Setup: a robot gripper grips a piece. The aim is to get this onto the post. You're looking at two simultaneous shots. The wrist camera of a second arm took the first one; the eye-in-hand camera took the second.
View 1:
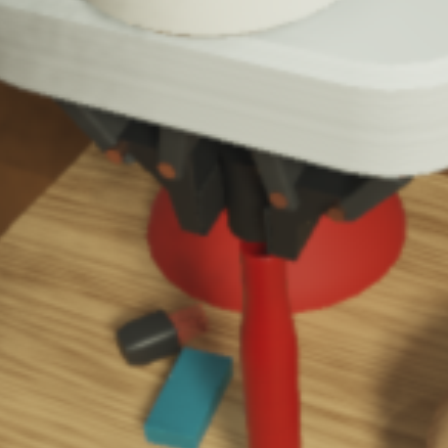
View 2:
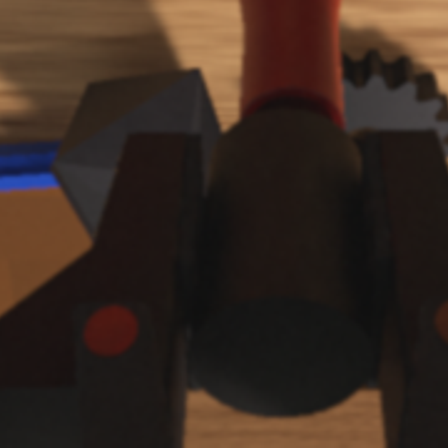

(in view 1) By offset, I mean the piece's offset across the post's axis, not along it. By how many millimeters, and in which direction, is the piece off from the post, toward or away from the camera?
0.9 mm away from the camera
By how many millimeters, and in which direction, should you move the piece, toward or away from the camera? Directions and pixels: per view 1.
0.9 mm toward the camera
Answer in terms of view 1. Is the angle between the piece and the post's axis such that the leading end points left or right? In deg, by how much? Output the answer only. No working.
1° right
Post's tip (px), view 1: (262, 243)
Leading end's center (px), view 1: (259, 222)
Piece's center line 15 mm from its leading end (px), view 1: (256, 178)
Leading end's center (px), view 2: (285, 165)
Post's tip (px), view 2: (291, 129)
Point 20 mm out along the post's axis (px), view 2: (292, 261)
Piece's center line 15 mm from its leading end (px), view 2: (282, 269)
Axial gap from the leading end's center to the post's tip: 6.7 mm
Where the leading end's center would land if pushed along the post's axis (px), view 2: (285, 125)
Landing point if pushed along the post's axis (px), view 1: (260, 241)
